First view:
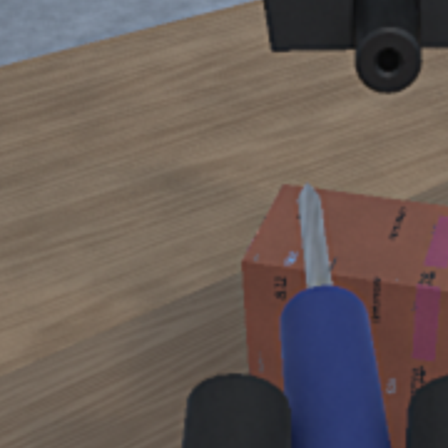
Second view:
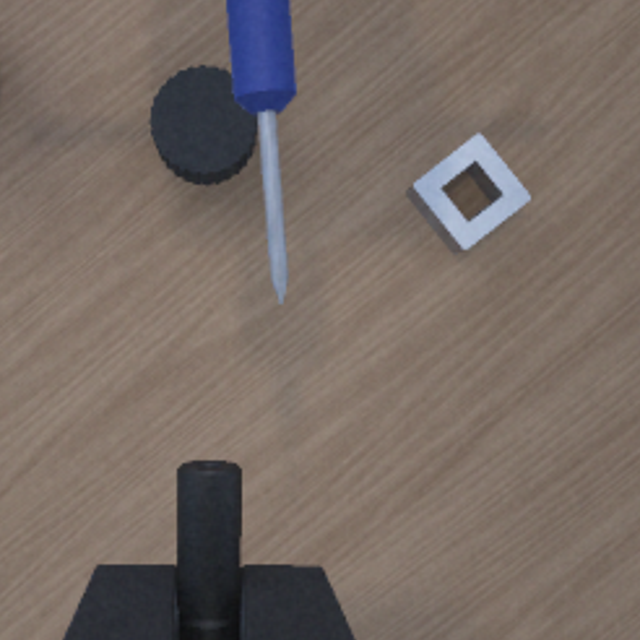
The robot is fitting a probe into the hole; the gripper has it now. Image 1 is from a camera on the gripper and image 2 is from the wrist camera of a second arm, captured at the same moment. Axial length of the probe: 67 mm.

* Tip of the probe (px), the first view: (307, 184)
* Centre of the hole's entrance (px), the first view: (388, 62)
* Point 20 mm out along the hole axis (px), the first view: (394, 153)
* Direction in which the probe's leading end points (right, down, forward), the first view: [-0.09, -0.65, 0.75]
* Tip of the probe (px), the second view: (281, 304)
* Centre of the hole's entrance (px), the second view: (209, 465)
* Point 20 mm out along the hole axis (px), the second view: (209, 276)
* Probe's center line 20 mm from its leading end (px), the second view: (267, 120)
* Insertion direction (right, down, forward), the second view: [0.00, 1.00, 0.06]
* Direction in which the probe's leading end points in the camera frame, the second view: [0.08, 0.99, 0.06]
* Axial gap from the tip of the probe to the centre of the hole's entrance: 17 mm
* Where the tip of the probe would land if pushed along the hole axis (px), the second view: (280, 458)
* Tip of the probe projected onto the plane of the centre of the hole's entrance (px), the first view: (311, 105)
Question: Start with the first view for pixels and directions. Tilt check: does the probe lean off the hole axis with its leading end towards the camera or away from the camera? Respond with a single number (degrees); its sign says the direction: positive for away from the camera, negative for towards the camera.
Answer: 0
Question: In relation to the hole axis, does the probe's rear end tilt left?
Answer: No
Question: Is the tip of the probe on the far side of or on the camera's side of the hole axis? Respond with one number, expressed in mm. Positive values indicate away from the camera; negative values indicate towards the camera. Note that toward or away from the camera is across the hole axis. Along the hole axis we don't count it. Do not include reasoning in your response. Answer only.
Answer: +4
